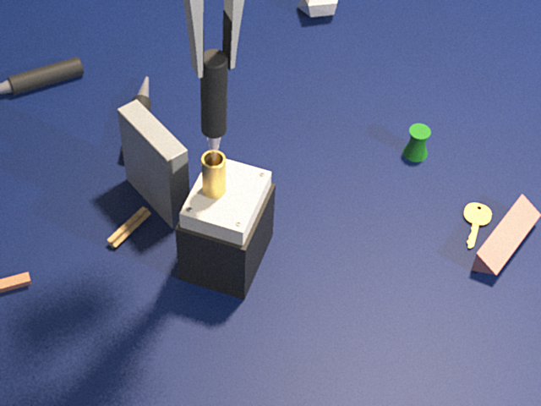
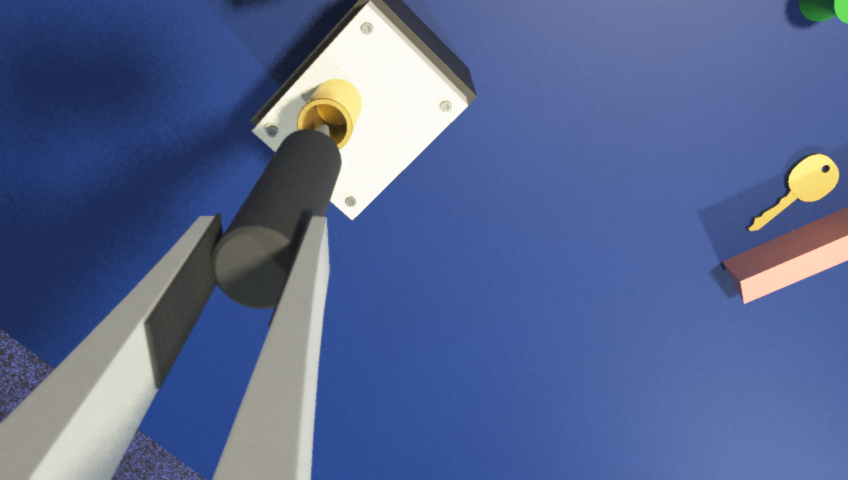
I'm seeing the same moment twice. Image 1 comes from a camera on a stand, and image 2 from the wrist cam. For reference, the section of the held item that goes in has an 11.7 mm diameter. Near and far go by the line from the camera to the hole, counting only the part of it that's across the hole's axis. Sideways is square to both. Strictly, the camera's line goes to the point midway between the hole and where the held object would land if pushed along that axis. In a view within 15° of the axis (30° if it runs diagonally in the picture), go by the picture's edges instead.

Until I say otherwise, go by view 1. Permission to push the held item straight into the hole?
Yes. It's lined up and straight, so push it straight in.
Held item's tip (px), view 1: (213, 159)
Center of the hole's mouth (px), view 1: (213, 158)
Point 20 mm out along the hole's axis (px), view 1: (213, 139)
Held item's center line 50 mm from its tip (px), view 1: (213, 110)
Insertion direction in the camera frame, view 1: [-0.03, 0.63, 0.78]
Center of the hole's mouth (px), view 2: (324, 126)
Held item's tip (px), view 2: (324, 128)
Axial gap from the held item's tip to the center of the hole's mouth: 0.2 mm
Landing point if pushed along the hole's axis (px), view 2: (324, 128)
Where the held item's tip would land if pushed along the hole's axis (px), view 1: (213, 159)
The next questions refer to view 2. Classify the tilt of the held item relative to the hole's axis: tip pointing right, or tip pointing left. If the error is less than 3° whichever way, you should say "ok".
ok
